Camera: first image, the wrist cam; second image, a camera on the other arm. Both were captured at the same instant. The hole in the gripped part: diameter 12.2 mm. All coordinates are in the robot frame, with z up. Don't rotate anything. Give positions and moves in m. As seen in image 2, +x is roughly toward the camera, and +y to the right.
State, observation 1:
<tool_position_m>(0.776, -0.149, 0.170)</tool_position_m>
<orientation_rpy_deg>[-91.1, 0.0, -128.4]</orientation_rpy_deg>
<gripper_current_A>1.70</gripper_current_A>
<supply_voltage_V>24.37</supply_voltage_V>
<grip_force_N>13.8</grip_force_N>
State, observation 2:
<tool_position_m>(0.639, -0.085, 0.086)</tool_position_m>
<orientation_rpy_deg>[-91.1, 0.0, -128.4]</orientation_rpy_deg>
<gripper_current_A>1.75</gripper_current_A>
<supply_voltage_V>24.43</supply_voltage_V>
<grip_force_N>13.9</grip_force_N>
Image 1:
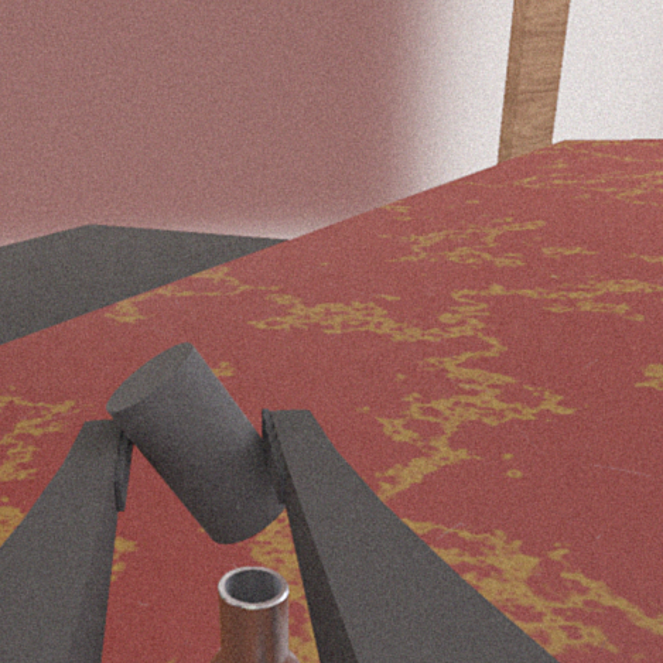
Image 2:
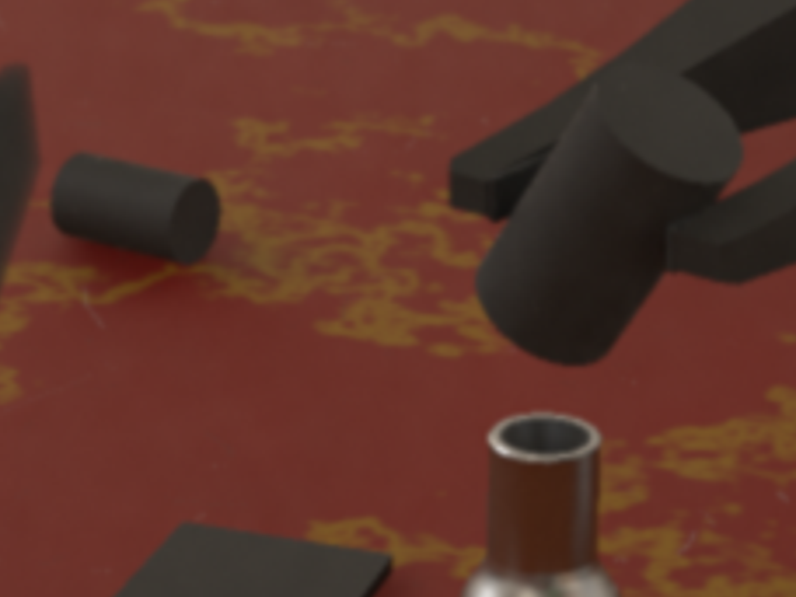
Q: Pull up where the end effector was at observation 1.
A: (0.776, -0.149, 0.170)
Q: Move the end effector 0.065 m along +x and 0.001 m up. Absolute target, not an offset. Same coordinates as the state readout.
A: (0.704, -0.085, 0.087)
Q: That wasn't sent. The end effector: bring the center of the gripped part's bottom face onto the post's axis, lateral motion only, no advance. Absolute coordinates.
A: (0.639, -0.085, 0.086)
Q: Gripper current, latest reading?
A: 1.75 A
